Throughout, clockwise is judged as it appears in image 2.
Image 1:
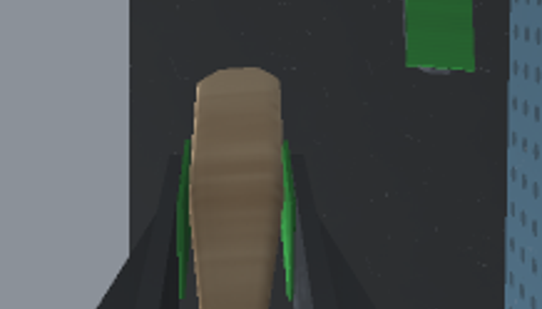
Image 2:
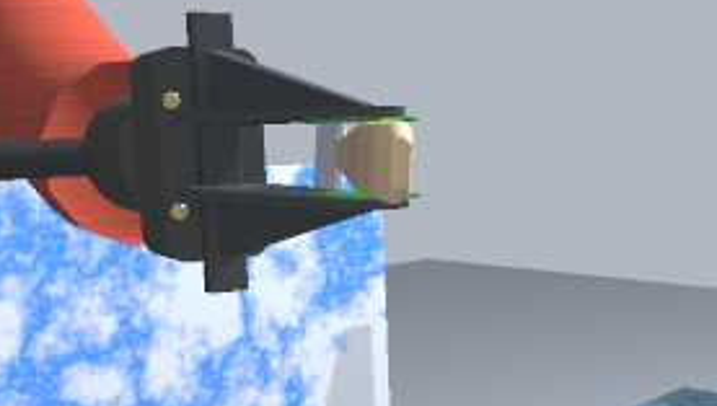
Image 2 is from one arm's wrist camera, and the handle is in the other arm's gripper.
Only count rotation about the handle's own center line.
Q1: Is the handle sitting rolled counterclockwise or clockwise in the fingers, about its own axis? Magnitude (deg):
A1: 6° clockwise
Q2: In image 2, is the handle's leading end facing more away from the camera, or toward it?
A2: toward
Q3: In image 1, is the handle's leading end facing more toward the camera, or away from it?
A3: away
